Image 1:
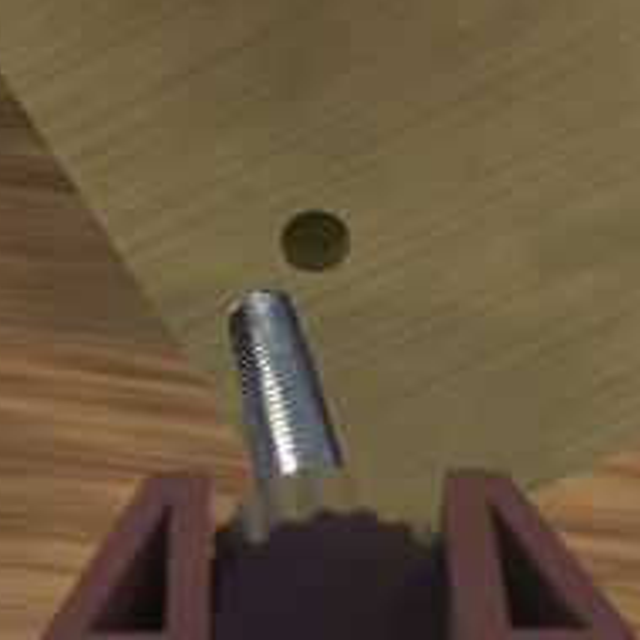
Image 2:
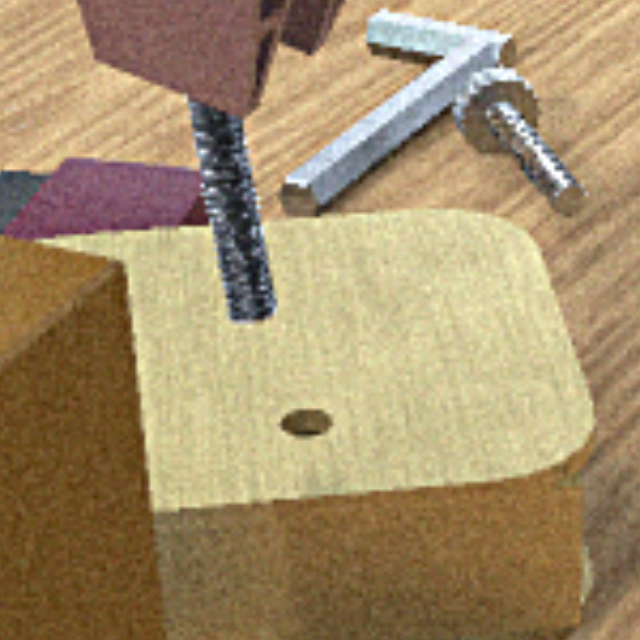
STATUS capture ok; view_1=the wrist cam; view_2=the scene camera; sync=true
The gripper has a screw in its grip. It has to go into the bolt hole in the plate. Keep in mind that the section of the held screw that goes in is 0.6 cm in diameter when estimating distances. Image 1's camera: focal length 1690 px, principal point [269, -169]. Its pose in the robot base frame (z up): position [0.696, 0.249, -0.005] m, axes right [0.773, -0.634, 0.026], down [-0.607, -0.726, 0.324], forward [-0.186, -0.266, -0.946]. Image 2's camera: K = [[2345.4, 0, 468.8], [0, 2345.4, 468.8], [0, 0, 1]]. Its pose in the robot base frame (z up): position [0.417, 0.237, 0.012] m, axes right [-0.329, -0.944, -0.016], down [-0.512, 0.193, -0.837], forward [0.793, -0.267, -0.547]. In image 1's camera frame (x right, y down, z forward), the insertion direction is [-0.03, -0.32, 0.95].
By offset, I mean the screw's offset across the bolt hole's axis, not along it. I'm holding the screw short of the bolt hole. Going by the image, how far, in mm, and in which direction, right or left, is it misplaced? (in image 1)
5 mm, left

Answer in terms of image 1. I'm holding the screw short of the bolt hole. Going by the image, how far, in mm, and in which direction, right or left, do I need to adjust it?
5 mm, right

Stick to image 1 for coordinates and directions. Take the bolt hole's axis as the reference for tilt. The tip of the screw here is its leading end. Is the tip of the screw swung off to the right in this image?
No.

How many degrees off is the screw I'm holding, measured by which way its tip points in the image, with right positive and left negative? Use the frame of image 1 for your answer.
-5°

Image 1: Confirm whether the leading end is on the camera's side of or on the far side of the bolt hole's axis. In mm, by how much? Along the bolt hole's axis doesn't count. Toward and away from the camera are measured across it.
Camera's side, 4 mm

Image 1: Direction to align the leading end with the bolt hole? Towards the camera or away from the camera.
Away

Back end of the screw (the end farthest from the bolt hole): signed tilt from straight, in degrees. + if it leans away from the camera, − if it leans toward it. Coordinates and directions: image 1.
-9°
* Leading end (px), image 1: [264, 320]
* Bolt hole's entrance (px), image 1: [315, 242]
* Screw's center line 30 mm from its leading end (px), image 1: [314, 538]
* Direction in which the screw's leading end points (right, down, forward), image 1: [-0.11, -0.17, 0.98]
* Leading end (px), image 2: [253, 315]
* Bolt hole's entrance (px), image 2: [307, 422]
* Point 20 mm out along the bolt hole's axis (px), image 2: [297, 275]
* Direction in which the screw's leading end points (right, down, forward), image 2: [0.14, 0.89, 0.43]
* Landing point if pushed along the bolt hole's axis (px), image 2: [262, 439]
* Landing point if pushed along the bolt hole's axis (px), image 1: [260, 208]
